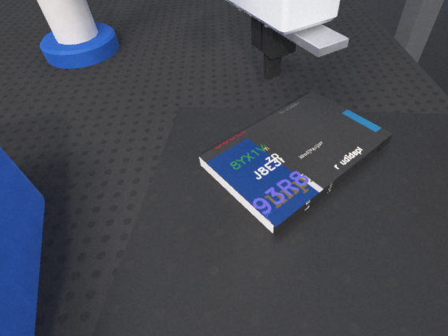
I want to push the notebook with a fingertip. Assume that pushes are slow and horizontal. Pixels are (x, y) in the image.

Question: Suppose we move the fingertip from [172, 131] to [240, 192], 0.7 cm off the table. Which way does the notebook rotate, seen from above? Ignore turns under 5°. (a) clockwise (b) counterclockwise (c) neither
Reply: b
